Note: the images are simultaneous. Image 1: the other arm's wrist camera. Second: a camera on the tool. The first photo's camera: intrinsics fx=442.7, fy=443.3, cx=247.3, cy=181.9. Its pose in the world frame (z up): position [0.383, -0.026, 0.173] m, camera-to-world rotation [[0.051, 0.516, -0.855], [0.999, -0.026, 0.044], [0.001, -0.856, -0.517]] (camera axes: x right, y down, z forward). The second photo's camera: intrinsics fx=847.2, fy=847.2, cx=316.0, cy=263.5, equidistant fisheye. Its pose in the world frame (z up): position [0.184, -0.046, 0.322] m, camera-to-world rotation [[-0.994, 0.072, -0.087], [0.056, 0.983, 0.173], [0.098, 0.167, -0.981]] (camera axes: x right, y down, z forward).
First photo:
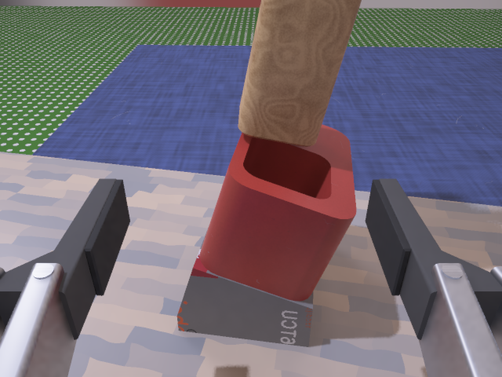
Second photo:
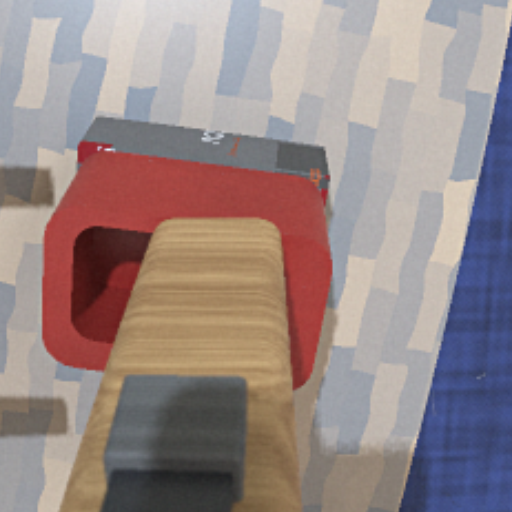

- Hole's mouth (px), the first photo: [289, 164]
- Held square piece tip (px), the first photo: [275, 125]
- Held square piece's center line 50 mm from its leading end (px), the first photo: [303, 16]
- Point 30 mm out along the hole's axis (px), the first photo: [315, 103]
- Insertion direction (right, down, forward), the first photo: [-0.29, 0.79, 0.53]
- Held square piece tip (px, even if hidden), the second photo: [217, 278]
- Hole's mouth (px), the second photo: [135, 291]
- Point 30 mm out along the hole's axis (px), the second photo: [120, 345]
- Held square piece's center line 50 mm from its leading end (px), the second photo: [207, 360]
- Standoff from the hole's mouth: 5.1 mm
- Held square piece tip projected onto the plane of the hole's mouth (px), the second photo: [218, 269]
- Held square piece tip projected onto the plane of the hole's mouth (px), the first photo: [272, 134]

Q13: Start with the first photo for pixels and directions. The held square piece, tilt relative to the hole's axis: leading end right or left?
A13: Right

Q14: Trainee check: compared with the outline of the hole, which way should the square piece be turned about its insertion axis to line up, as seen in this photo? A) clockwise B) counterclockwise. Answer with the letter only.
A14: A

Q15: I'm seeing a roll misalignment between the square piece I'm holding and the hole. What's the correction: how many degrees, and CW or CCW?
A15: 8° CW

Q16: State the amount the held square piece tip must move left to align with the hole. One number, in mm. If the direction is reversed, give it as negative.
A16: -12.3

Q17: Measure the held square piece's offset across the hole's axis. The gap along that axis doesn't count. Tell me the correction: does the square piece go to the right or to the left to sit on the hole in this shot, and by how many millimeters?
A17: To the right, 12.3 millimeters

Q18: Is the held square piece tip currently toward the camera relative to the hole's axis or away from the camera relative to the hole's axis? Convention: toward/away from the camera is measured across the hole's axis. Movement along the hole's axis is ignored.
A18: Away

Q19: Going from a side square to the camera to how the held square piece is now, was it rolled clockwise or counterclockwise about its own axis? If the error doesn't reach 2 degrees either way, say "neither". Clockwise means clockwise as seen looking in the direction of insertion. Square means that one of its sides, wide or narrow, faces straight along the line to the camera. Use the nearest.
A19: Counterclockwise

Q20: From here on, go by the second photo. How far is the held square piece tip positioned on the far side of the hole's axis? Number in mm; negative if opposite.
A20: -12.4

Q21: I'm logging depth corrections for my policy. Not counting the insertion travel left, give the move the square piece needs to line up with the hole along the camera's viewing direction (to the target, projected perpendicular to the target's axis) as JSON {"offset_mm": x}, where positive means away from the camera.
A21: {"offset_mm": 12.4}

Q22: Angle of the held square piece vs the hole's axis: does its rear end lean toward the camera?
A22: Yes

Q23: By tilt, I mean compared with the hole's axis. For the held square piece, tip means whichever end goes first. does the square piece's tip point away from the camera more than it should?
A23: yes
